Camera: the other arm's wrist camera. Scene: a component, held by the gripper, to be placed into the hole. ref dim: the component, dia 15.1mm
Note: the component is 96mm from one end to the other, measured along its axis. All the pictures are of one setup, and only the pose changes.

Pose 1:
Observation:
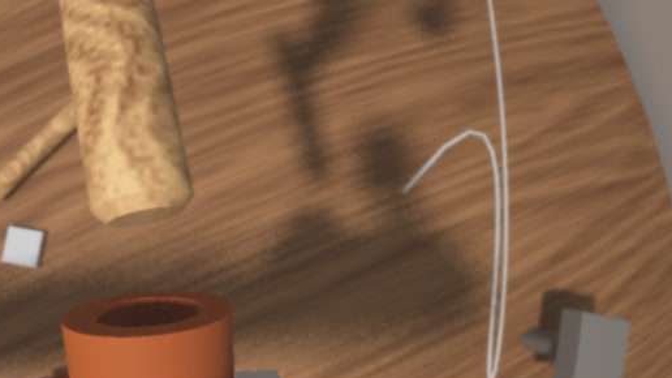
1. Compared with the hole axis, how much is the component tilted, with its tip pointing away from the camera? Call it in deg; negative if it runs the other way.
-15.8

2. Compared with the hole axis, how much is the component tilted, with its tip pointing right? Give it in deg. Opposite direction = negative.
6.3
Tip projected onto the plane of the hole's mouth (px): (152, 320)

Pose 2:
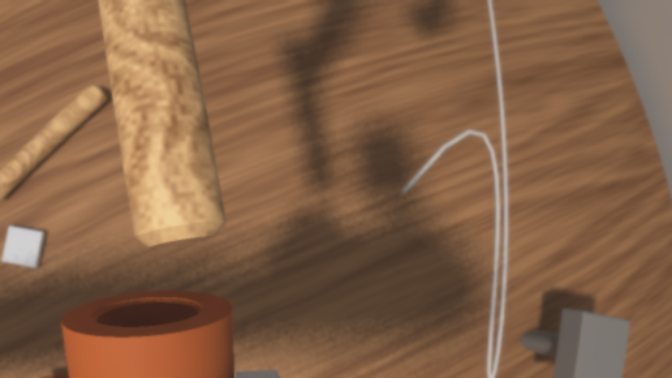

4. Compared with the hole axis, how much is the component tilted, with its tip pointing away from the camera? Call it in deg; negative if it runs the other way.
-11.3

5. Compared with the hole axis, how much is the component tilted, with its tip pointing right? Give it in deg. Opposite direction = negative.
5.7
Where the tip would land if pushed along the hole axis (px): (186, 303)

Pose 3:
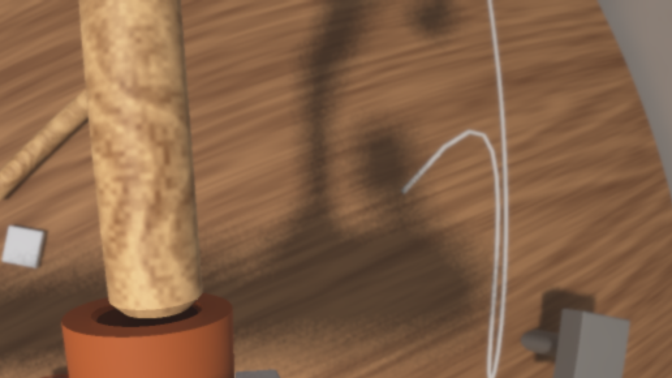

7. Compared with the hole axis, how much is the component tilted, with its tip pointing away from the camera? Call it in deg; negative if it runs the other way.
3.2

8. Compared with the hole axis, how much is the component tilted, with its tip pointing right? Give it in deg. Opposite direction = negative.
1.5
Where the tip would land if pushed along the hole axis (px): (157, 309)

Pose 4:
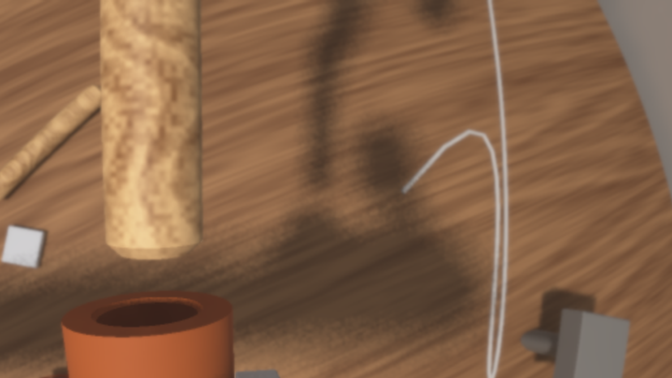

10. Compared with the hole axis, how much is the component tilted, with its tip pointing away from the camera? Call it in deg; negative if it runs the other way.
2.1

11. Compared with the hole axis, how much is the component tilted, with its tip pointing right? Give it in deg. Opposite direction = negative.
-2.2
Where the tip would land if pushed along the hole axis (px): (158, 310)

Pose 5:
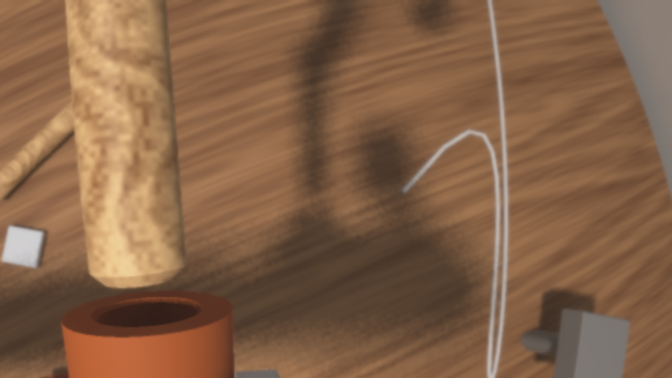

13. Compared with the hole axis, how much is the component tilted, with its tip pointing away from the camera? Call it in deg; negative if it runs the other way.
-0.5

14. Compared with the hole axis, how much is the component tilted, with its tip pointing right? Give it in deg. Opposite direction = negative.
1.2
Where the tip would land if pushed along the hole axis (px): (142, 314)

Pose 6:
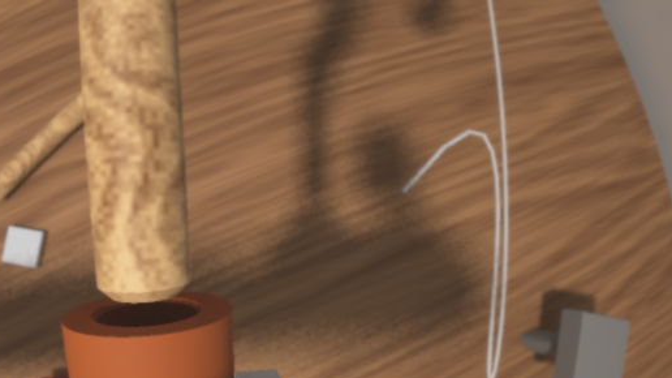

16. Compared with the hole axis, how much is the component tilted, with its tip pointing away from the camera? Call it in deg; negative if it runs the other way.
0.0

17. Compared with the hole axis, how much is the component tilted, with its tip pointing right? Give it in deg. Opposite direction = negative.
0.0
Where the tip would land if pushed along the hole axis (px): (146, 310)

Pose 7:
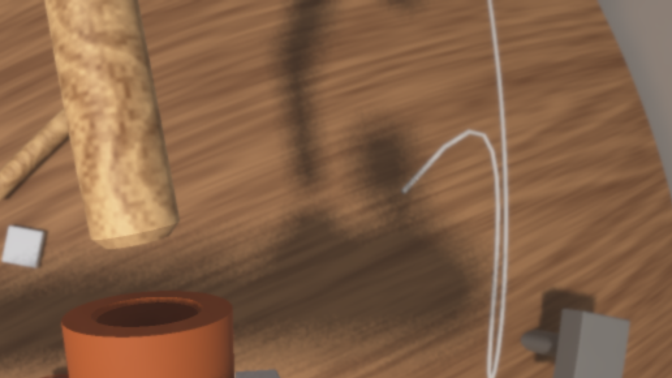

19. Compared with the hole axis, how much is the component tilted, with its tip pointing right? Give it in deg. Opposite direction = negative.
7.2
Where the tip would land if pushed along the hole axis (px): (142, 303)
